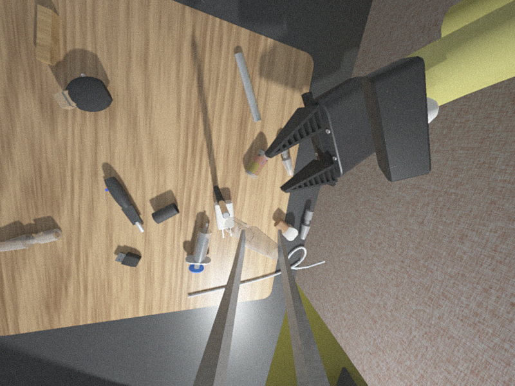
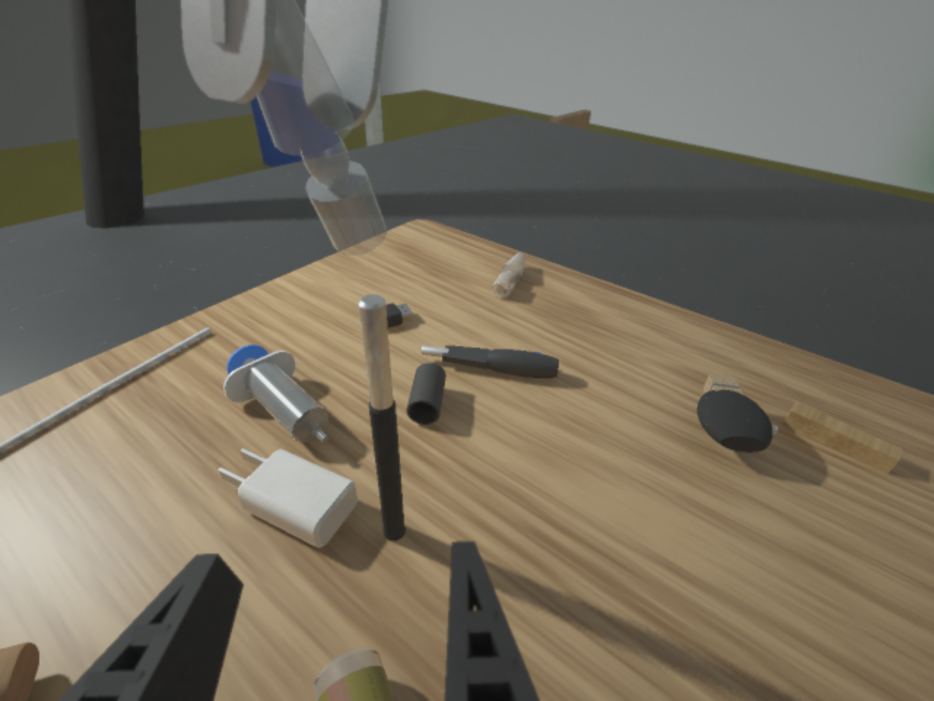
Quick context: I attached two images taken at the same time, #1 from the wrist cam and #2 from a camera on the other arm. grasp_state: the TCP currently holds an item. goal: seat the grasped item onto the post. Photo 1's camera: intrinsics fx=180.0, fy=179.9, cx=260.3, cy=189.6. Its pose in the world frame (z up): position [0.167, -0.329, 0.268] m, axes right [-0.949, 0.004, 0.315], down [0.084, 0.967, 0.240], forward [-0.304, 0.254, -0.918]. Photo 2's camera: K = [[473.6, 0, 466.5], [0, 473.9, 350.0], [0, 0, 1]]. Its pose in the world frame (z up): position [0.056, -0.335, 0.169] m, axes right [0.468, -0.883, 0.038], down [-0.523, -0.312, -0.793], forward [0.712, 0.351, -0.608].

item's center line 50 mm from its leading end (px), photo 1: [268, 247]

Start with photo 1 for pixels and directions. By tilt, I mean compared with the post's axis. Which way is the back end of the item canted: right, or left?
It's canted right.

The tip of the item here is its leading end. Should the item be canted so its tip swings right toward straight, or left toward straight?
Right
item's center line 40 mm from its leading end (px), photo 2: [291, 78]
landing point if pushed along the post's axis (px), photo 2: [367, 301]
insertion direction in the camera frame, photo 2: [-0.04, 0.79, 0.61]
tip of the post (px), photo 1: [226, 215]
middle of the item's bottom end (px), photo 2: [360, 235]
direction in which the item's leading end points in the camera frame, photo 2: [0.13, 0.54, 0.83]

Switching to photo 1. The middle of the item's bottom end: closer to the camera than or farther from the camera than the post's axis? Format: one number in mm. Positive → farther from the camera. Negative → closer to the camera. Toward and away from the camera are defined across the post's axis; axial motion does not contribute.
1.0
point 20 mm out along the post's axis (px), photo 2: [365, 233]
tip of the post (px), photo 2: [371, 299]
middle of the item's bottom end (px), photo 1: [231, 224]
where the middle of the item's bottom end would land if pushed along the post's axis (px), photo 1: [227, 215]
